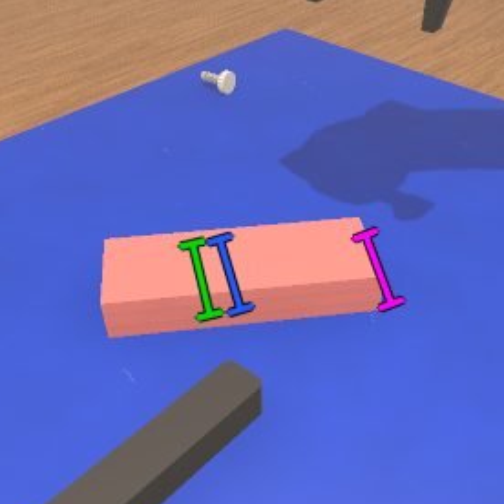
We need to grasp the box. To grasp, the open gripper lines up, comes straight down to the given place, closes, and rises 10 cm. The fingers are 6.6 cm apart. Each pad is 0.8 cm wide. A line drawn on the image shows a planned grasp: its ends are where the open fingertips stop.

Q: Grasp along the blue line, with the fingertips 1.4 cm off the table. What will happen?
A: It's held firmly, and lifts cleanly.
